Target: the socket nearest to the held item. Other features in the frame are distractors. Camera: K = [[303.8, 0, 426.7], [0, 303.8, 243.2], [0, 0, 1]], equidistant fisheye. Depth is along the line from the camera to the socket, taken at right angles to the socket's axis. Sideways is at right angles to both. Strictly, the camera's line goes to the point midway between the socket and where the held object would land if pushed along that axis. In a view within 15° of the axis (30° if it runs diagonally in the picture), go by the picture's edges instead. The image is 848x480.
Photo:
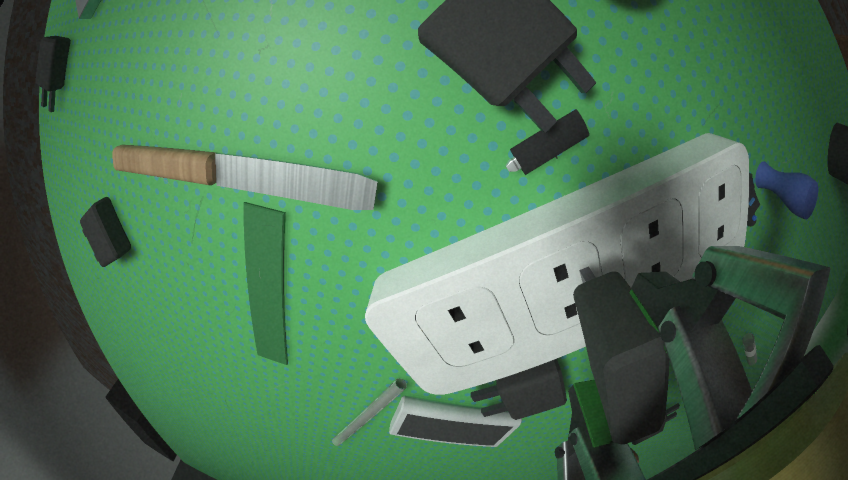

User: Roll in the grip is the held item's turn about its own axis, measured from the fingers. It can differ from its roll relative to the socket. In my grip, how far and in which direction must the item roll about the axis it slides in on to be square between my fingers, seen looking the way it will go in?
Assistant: 29.8° clockwise

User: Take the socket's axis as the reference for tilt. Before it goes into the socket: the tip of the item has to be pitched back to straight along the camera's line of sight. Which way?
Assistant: Toward the lens

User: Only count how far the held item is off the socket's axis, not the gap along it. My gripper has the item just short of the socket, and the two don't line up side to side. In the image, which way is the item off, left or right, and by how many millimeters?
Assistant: Right, 7.8 mm

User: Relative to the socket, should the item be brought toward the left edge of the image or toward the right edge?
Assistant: It should be brought toward the left edge.

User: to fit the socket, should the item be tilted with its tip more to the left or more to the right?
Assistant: left

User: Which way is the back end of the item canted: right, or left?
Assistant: It's canted left.

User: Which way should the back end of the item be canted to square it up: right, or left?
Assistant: It should be canted right.
